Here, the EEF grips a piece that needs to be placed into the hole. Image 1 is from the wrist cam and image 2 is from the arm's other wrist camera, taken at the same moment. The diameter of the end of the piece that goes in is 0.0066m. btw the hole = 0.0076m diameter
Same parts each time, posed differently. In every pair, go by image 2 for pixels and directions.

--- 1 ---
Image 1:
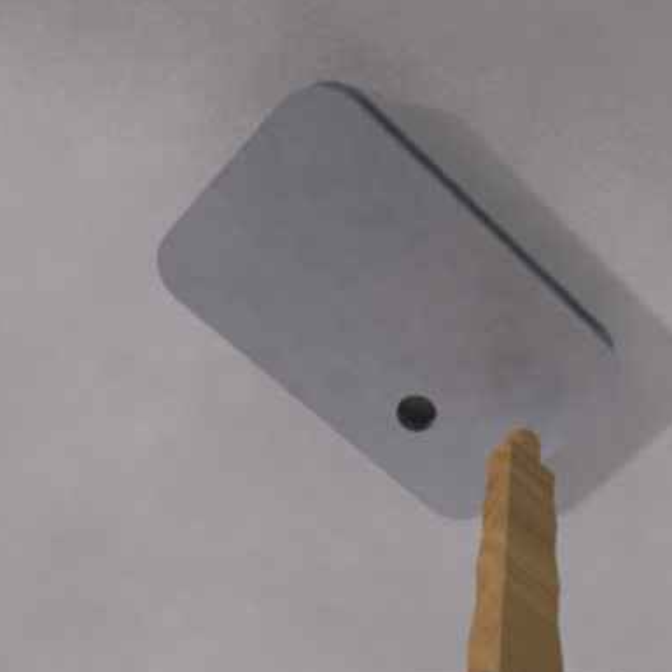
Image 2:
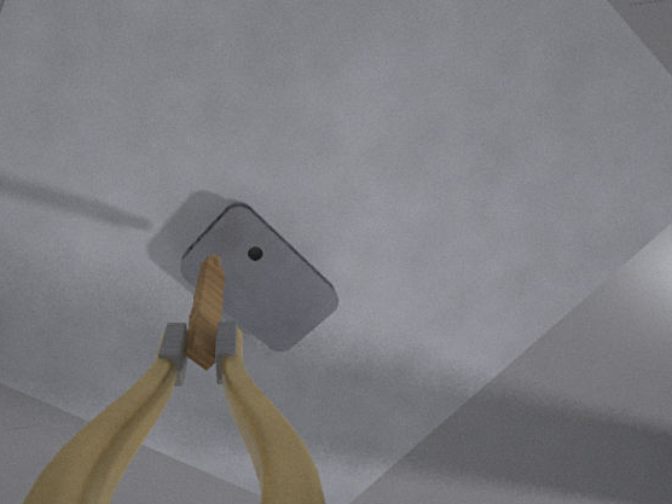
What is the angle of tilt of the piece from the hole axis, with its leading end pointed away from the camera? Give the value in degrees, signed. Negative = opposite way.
0.0
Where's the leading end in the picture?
(213, 261)

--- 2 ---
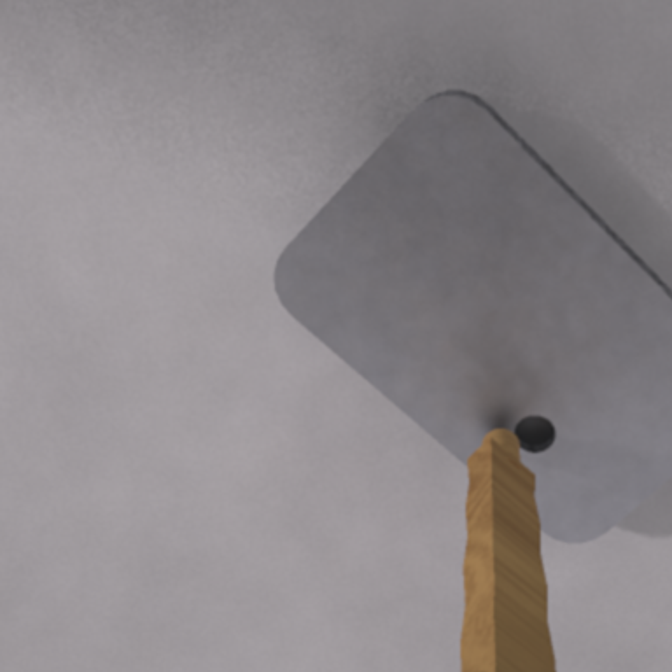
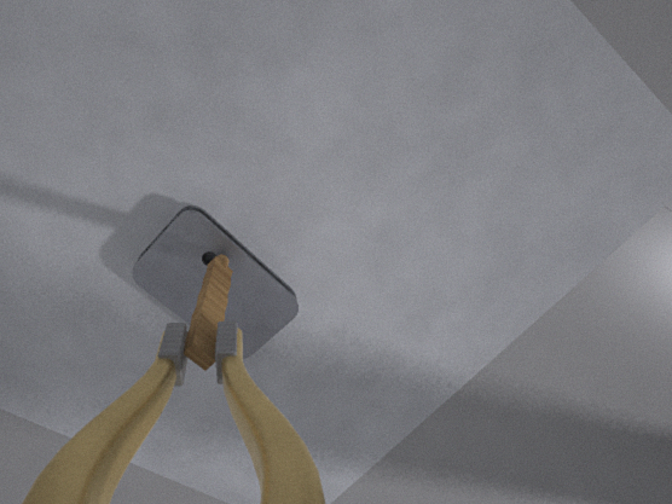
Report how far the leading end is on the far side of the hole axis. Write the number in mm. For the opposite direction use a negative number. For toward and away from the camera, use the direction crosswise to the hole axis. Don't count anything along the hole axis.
-1
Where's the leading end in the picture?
(221, 260)

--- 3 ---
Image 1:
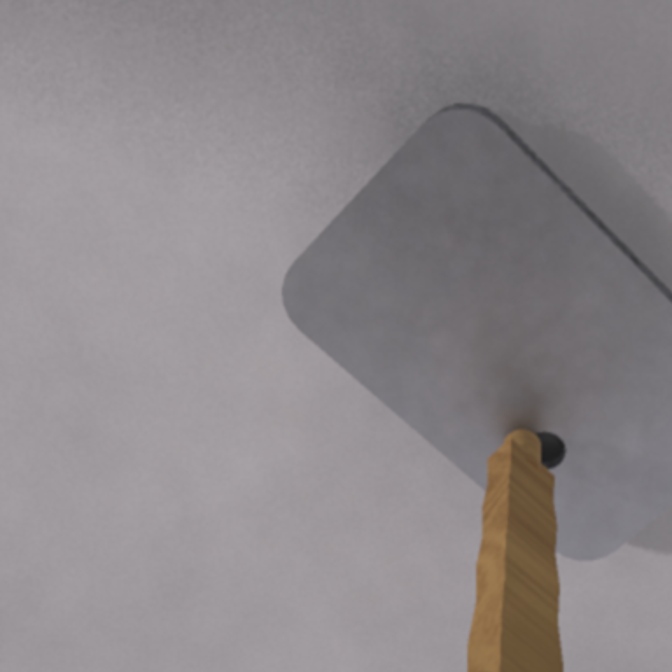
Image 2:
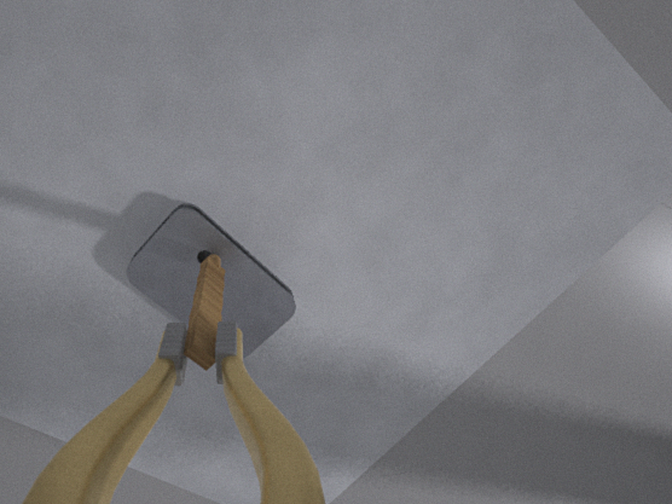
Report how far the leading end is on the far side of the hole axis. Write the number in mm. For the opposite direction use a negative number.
1
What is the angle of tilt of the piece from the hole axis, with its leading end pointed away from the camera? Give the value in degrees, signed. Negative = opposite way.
-0.2
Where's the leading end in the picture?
(213, 260)

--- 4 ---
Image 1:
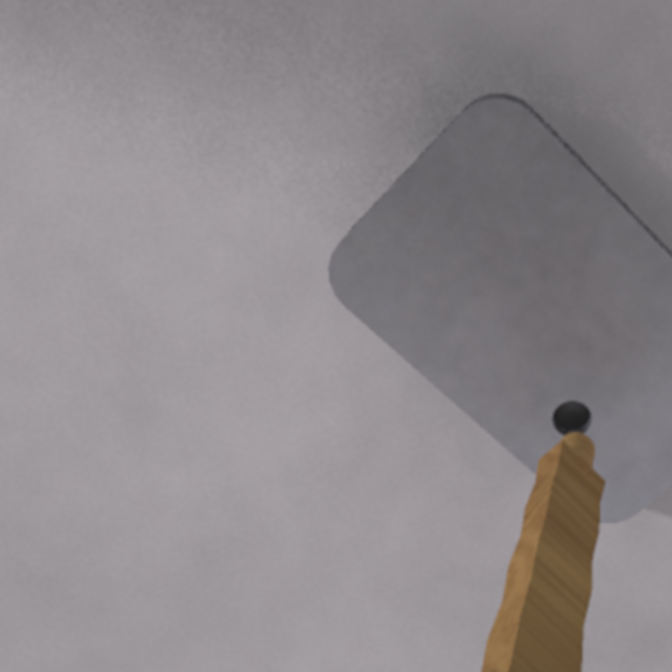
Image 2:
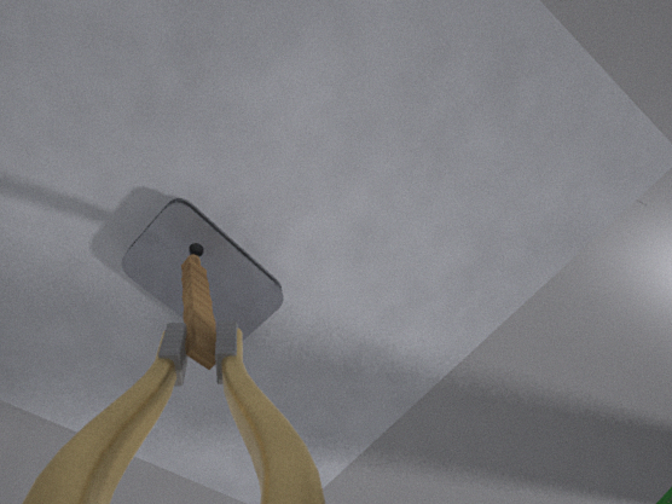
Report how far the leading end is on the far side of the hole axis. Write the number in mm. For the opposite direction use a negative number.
0
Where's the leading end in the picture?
(193, 260)

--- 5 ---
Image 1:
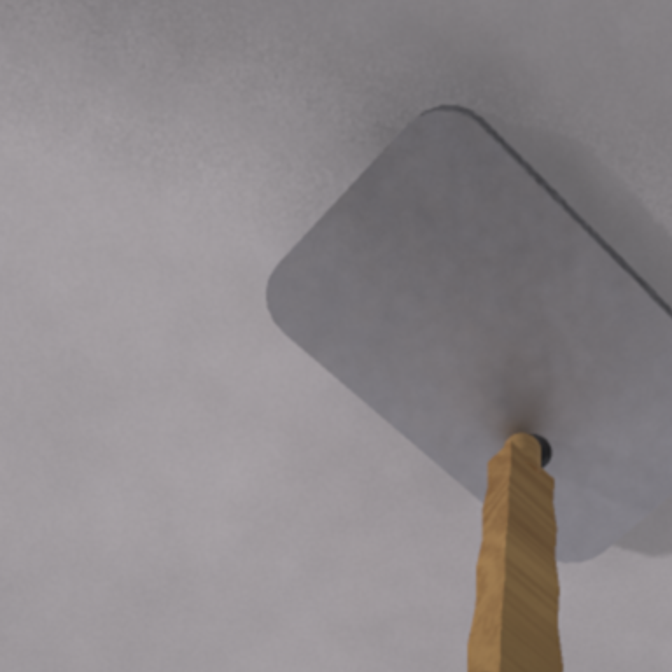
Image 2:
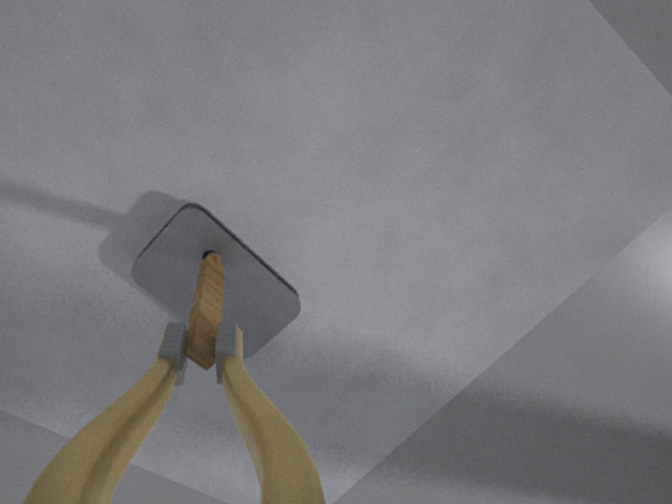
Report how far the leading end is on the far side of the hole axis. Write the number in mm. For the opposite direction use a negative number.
0
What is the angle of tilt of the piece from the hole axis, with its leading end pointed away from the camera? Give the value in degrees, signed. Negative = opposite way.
-0.2
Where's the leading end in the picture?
(213, 259)
